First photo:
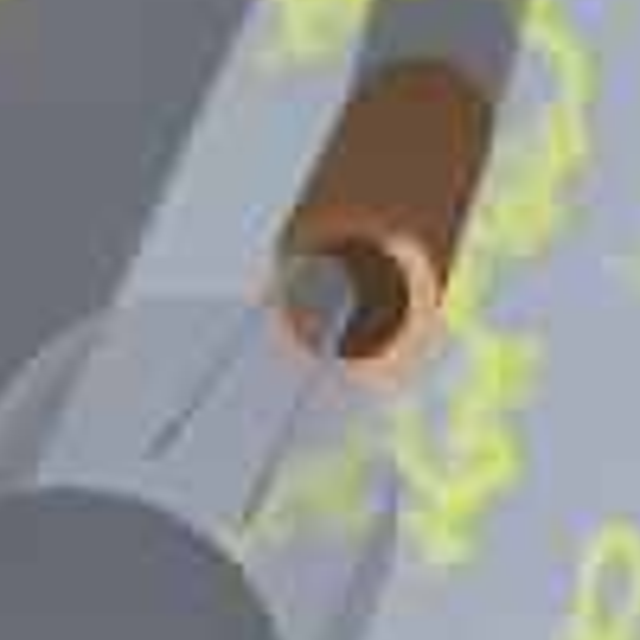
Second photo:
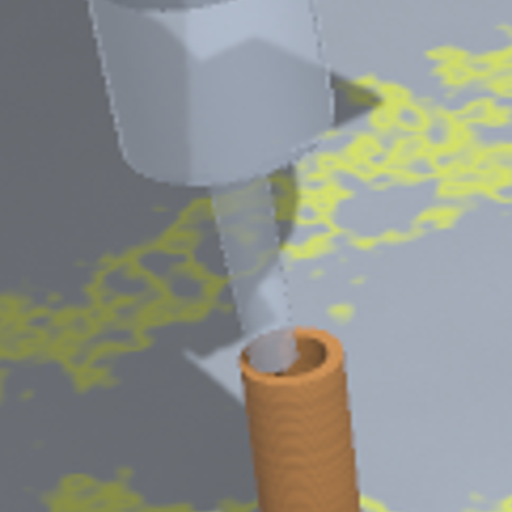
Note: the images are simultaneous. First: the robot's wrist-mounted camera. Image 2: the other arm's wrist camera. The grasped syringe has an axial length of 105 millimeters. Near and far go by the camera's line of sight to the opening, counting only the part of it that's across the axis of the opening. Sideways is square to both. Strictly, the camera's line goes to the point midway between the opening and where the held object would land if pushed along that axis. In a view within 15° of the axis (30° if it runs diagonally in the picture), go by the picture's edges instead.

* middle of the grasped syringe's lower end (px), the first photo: (314, 294)
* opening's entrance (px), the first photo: (347, 300)
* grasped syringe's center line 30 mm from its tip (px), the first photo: (137, 591)
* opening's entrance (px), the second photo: (291, 355)
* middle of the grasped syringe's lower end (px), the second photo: (273, 359)
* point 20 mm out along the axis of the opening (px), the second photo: (267, 161)
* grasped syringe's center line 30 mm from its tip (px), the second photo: (214, 60)
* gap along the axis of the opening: 0 mm
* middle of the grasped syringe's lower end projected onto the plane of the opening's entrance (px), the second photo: (274, 361)
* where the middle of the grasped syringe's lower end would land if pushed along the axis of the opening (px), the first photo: (315, 292)
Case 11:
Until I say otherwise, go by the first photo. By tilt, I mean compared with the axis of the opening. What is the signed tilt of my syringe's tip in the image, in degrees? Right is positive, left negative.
3°
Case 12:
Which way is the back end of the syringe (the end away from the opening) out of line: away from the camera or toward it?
Toward it
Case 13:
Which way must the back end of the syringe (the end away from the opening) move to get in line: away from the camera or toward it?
Away from the camera
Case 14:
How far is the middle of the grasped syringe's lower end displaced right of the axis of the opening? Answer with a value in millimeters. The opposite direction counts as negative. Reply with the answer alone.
-2
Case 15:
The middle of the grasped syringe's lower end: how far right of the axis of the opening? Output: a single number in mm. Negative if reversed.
-2
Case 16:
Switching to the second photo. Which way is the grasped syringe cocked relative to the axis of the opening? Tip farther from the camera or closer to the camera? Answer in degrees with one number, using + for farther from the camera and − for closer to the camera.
-1
